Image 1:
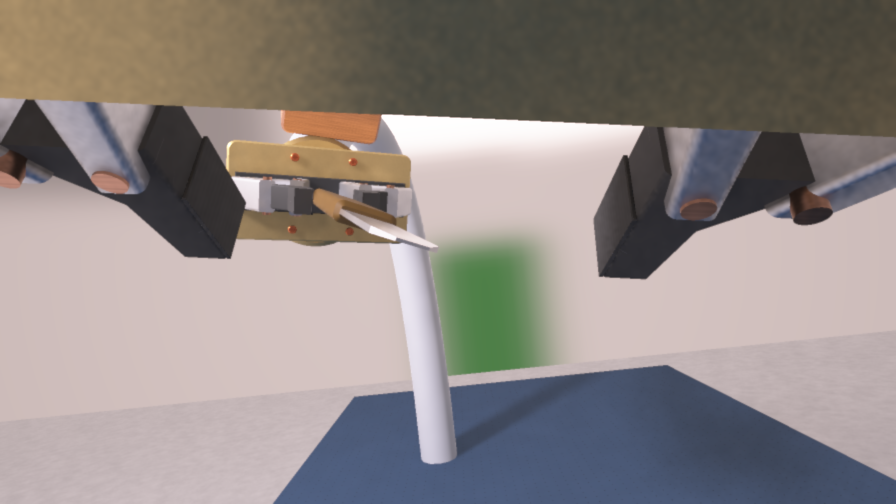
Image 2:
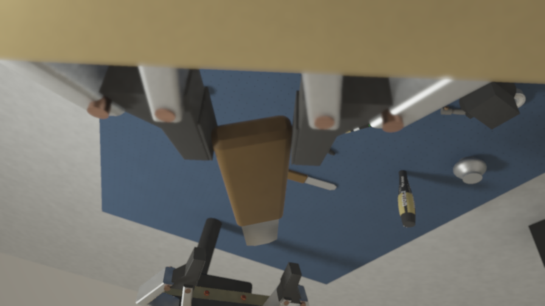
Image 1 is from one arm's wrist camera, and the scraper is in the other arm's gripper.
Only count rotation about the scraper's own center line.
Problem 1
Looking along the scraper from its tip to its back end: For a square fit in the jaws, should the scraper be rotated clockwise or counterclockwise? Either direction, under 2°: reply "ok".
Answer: counterclockwise

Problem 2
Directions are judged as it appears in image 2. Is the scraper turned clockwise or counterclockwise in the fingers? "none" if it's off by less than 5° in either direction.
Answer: counterclockwise

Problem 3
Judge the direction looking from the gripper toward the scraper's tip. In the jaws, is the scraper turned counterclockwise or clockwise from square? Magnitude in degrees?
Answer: counterclockwise, 15°
